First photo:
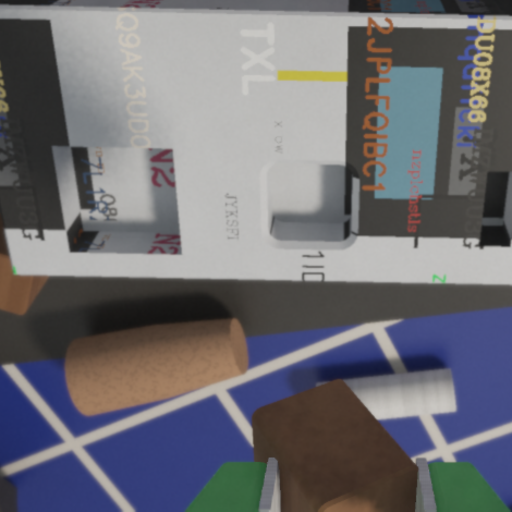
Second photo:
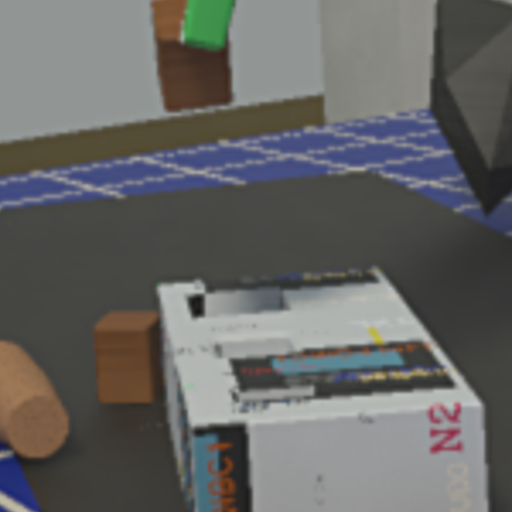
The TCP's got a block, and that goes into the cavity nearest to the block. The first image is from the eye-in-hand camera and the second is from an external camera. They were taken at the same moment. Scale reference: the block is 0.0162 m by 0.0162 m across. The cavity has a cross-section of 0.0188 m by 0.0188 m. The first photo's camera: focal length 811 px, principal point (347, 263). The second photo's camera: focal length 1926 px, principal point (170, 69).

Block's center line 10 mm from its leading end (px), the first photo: (329, 471)
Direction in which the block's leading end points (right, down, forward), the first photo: [-0.50, -0.47, 0.73]

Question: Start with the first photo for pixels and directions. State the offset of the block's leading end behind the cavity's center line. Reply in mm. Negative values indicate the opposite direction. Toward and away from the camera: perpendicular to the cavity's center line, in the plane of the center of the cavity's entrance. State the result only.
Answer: 10.0

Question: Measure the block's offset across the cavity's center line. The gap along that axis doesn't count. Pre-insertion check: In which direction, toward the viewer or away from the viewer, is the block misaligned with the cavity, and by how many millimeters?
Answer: Away from the viewer, 10.0 mm
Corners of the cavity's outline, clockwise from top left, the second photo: (211, 337), (288, 331), (298, 351), (218, 358)

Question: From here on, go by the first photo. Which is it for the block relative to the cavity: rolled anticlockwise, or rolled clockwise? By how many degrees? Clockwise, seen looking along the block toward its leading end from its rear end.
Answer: Anticlockwise, 1 deg
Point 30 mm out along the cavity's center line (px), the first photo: (302, 273)

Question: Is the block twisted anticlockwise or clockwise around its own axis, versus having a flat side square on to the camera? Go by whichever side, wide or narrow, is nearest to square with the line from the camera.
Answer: Clockwise
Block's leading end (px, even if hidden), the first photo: (298, 429)
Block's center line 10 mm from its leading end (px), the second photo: (192, 55)
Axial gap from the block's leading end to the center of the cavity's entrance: 62.3 mm
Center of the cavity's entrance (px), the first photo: (309, 206)
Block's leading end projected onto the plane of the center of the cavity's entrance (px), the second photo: (212, 349)
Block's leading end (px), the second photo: (195, 89)
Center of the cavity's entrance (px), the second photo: (254, 344)

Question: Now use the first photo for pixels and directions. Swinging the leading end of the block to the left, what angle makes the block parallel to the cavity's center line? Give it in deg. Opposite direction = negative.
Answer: -30
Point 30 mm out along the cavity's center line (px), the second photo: (246, 220)

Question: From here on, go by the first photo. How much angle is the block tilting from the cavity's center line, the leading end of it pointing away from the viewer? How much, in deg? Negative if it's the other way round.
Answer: 0
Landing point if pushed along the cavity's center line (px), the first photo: (314, 247)

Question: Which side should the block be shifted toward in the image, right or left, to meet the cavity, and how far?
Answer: Left, 2.0 mm

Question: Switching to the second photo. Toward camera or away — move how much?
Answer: 1.9 mm away from the camera.

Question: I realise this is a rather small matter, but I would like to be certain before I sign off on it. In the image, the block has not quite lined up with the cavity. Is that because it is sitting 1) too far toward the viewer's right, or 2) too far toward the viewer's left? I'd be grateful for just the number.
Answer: 2
